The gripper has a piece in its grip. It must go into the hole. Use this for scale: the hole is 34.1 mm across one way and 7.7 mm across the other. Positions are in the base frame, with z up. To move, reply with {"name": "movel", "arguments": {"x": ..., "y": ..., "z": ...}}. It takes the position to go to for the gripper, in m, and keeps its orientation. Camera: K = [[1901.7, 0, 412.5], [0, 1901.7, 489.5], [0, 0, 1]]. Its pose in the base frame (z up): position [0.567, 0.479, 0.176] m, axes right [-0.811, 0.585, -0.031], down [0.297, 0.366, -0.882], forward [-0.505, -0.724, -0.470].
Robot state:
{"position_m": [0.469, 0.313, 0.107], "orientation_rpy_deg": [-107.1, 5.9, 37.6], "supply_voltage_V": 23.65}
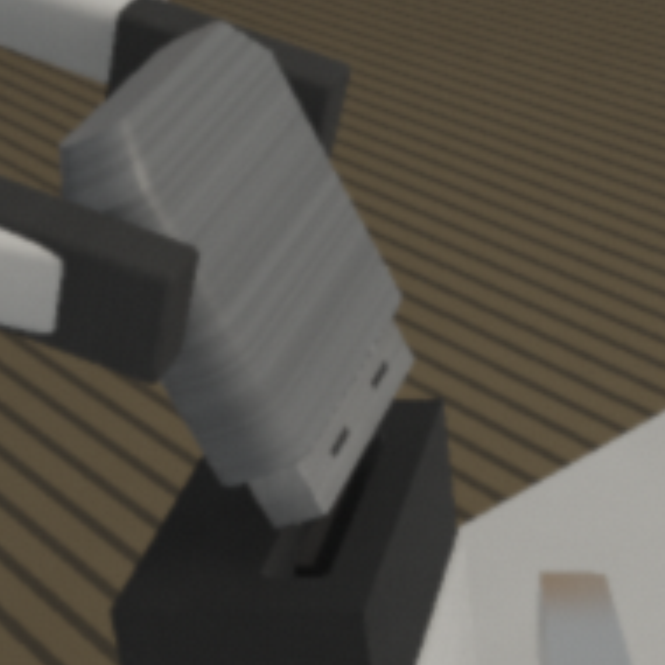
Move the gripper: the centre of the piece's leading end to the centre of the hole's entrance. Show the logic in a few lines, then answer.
Now at [0.469, 0.313, 0.107]
Move by [0.002, -0.002, -0.008]
x: 0.469 + 0.002 = 0.471
y: 0.313 - 0.002 = 0.311
z: 0.107 - 0.008 = 0.099
Final answer: {"name": "movel", "arguments": {"x": 0.471, "y": 0.311, "z": 0.099}}
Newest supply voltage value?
23.65 V
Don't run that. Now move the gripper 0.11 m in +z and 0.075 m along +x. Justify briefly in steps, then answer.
Now at [0.469, 0.313, 0.107]
Move by [0.075, 0.000, 0.110]
x: 0.469 + 0.075 = 0.544
y: 0.313 + 0.000 = 0.313
z: 0.107 + 0.110 = 0.217
Final answer: {"name": "movel", "arguments": {"x": 0.544, "y": 0.313, "z": 0.217}}
